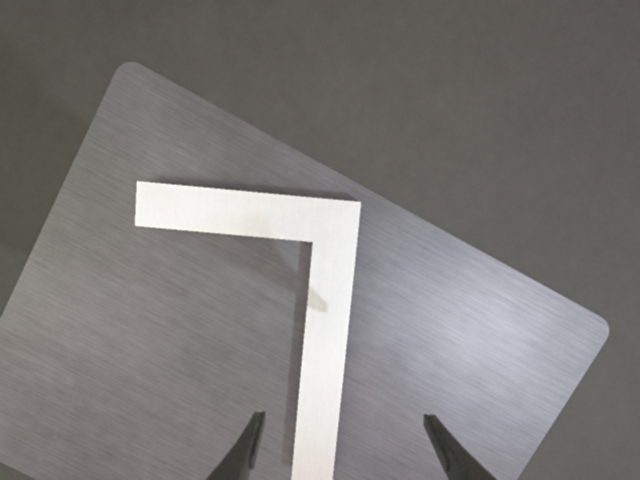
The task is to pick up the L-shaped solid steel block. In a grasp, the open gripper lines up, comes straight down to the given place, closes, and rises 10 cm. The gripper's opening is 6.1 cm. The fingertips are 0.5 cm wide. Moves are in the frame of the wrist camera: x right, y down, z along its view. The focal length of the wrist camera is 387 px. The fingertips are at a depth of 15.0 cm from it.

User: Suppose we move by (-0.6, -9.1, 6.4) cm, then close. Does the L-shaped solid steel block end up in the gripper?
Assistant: No

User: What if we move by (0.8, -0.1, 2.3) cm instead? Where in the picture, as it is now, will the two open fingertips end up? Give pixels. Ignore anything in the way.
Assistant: (290, 391) and (427, 394)

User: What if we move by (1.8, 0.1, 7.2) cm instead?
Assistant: (315, 360) and (421, 362)
